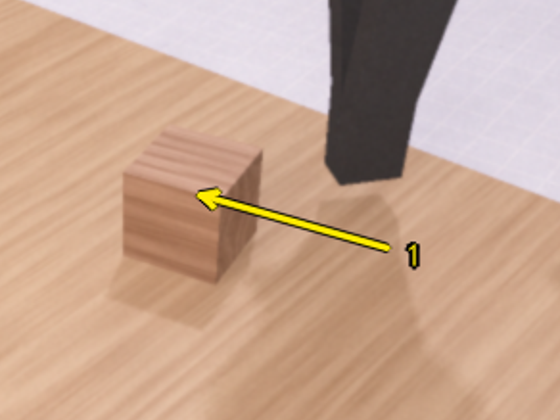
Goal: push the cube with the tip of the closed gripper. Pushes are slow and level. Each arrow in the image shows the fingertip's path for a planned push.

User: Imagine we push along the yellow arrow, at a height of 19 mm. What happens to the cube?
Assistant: It slides along with almost no turn.
